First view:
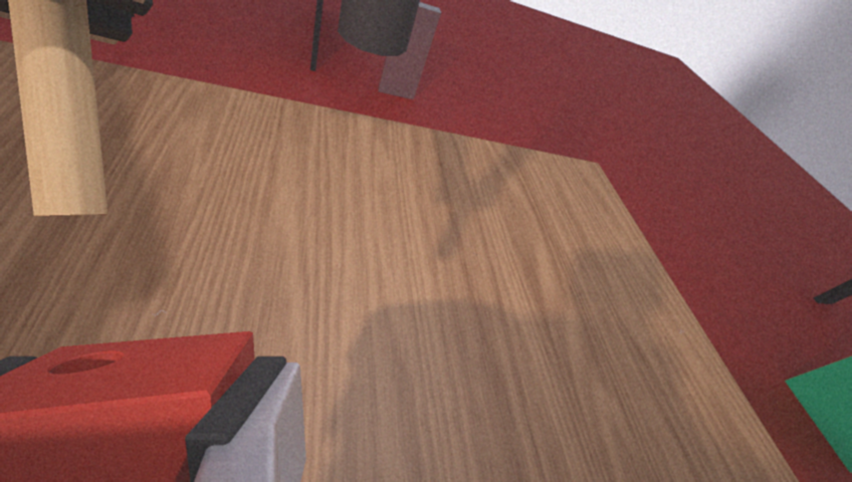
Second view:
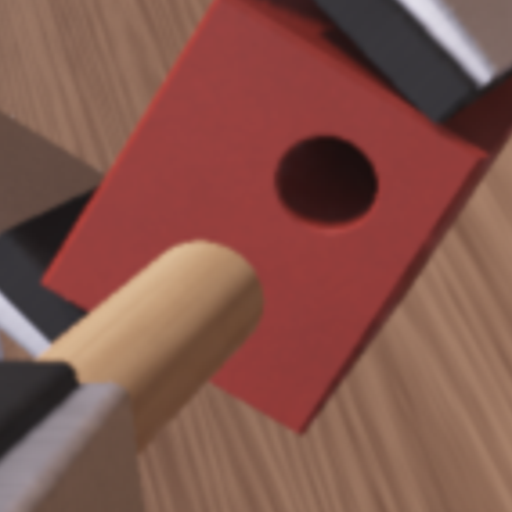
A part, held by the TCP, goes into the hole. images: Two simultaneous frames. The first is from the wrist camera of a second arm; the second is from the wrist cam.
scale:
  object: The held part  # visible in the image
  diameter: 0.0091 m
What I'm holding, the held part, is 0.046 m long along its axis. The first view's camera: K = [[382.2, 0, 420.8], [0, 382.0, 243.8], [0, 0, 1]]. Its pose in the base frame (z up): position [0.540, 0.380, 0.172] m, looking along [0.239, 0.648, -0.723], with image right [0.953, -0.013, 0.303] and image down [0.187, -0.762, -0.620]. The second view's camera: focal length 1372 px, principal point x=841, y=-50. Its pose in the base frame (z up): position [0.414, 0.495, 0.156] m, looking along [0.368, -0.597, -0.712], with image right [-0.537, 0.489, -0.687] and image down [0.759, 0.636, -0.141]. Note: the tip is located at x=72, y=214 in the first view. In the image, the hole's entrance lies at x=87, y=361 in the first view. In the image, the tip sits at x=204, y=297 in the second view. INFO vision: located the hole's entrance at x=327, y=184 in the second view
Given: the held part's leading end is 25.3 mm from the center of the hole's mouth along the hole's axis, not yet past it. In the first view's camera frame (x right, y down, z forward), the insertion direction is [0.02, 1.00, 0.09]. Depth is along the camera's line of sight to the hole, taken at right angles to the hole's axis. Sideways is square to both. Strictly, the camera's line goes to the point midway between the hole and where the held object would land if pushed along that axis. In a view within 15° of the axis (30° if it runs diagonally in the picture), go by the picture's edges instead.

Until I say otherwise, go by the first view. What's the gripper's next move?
It's lined up and straight, so slide it straight in.

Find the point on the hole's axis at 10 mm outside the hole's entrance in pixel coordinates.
x=81, y=304

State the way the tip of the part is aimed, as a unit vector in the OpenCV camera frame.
[0.03, 1.00, 0.09]

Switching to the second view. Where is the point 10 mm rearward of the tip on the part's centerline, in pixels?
x=139, y=358

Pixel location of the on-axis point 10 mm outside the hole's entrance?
x=285, y=223

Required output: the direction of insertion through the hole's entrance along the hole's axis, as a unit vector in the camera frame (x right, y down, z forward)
[0.00, -0.18, 0.98]

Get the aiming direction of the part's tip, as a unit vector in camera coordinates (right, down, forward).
[-0.01, -0.17, 0.98]

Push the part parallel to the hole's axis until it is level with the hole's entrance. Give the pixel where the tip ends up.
x=326, y=184

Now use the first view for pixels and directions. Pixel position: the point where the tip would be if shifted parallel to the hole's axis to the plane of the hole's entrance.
x=87, y=361
